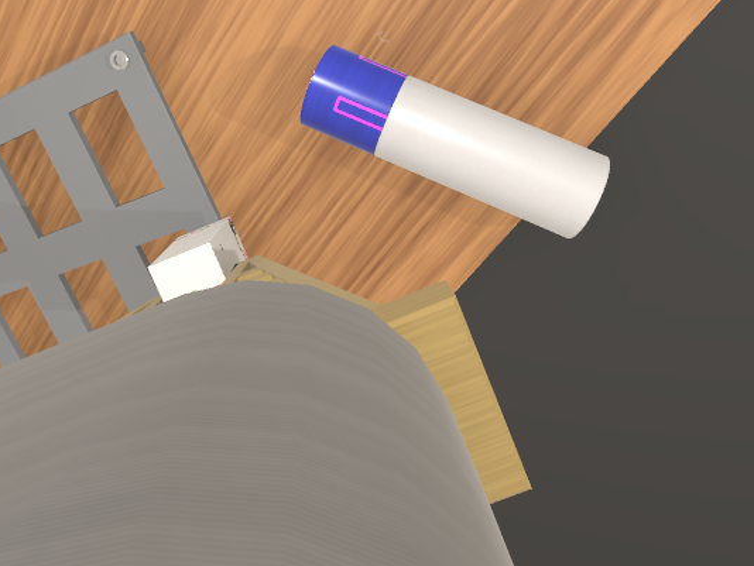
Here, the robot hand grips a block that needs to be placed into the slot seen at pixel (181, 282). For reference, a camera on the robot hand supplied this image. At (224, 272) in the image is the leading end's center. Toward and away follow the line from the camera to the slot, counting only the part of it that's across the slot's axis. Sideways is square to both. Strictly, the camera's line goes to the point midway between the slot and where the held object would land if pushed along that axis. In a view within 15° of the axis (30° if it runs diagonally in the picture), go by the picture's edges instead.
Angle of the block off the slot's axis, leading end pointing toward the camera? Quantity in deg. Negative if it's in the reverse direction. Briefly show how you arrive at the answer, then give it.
Leading end at (224, 272)
10 mm back along its center line: (218, 283)
If it were straight, that would be at (209, 289)
The difference has a component of 9.5 px toward the camera
At about 3.37 px/mm, that's 9.5 / 3.37 = 2.8 mm
Its back end leans asin(2.8 / 10) = 16° that way, so its leading end points away from the camera
=> -16
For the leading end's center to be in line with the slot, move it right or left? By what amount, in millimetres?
Left, 6.3 mm
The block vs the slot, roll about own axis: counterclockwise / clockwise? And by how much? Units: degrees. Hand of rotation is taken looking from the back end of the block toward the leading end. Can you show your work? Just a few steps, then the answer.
Across its leading end, its midline runs from (204, 226) to (244, 317)
Matched to the slot, that would run from (203, 226) to (245, 317)
So it's rolled about 0°
=> 0°
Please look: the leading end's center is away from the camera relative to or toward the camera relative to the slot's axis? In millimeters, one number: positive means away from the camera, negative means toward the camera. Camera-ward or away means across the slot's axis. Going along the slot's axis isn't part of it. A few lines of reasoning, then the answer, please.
Leading end at (224, 272), slot at (181, 282)
Gap along the axis ≈ 9.7 mm
Pushed straight in, it lands at (238, 258)
Its miss has a component of 57.0 px toward the camera
Scale that way ≈ 2.99 px/mm
Offset = 57.0 / 2.99 = 19.1 mm
=> -19.1
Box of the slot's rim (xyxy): [135, 228, 228, 334]
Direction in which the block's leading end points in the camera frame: [0.00, -0.15, 0.99]
